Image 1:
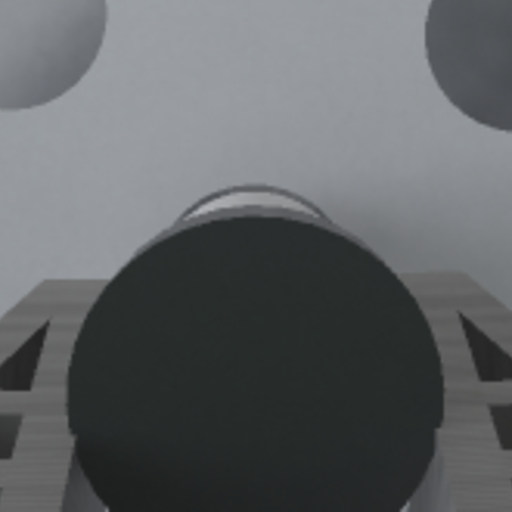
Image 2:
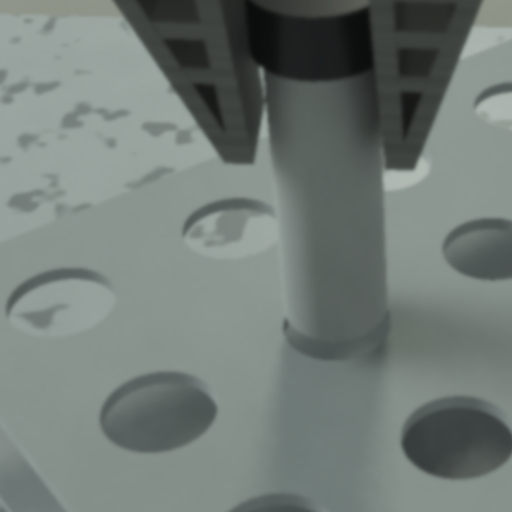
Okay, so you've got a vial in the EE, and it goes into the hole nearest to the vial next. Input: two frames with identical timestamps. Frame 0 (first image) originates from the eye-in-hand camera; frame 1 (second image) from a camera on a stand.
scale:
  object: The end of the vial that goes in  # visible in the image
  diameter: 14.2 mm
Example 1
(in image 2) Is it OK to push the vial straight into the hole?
Yes. It's lined up and straight, so guide it straight in.
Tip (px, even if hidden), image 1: (253, 285)
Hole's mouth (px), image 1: (253, 282)
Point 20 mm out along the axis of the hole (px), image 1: (253, 313)
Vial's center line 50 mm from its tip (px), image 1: (255, 395)
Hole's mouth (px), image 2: (337, 324)
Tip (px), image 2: (336, 311)
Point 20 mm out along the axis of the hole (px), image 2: (330, 208)
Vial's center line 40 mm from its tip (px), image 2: (321, 62)
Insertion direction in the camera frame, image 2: [-0.04, 0.80, 0.60]
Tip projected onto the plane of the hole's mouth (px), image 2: (337, 323)
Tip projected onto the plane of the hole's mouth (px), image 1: (253, 282)
